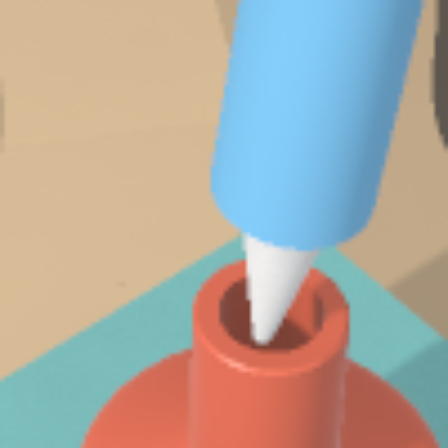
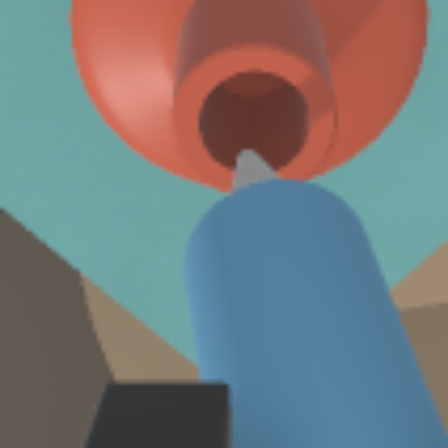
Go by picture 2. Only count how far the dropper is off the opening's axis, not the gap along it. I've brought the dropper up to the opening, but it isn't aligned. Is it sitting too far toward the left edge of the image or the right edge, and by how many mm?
The left edge, 1 mm
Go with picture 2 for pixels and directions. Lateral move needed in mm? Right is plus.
1 mm
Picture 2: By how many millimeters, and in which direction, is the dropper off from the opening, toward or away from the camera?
3 mm away from the camera
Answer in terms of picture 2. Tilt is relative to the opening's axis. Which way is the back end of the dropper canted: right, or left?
It's canted right.
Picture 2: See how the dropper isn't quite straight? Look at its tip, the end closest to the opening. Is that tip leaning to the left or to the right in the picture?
Left
